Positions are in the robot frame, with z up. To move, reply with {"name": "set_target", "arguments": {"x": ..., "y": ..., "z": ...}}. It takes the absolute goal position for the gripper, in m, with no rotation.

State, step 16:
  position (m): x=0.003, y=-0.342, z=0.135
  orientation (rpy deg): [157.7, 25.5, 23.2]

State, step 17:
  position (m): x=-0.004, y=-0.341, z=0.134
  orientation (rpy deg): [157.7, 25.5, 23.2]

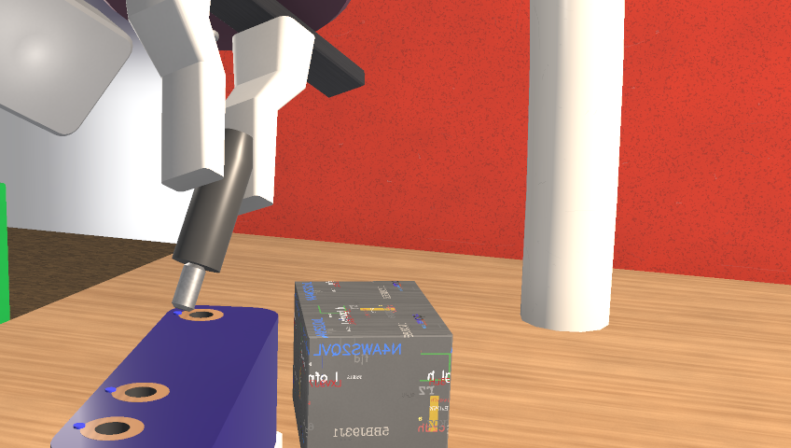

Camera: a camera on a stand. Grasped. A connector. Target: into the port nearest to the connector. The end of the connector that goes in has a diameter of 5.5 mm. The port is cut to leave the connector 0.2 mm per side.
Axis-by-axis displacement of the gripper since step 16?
x=-0.007, y=0.001, z=-0.001

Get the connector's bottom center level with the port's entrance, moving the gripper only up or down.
{"name": "set_target", "arguments": {"x": -0.004, "y": -0.341, "z": 0.132}}
